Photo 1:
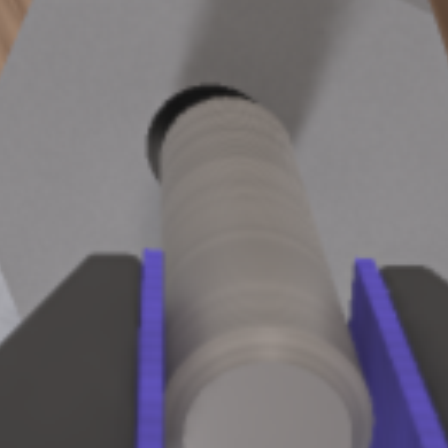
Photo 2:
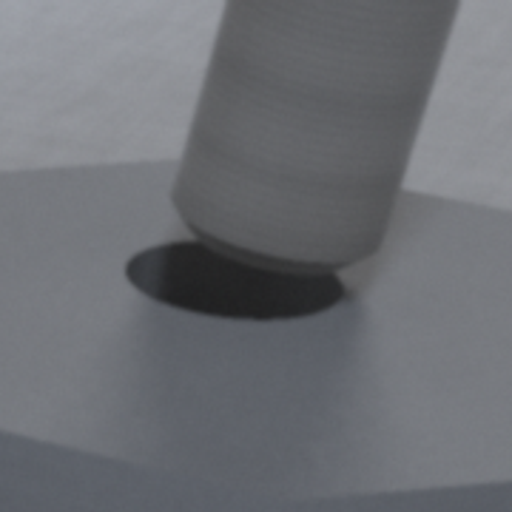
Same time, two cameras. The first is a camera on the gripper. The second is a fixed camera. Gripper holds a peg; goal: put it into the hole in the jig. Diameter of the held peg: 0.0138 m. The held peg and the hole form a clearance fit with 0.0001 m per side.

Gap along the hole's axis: 2.8 mm
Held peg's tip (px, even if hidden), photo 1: (226, 156)
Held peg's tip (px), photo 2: (269, 239)
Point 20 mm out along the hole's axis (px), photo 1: (191, 211)
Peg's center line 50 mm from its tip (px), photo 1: (260, 391)
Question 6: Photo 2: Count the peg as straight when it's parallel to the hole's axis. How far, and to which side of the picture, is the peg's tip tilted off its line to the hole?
7° to the left
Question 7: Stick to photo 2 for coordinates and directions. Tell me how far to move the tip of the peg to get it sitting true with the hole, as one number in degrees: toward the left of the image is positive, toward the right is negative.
-7°
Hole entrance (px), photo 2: (234, 279)
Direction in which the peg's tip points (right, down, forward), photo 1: [0.04, -0.30, 0.95]
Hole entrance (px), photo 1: (211, 148)
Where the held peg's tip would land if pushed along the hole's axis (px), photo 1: (228, 148)
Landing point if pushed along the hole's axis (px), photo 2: (262, 280)
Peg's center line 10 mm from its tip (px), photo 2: (313, 94)
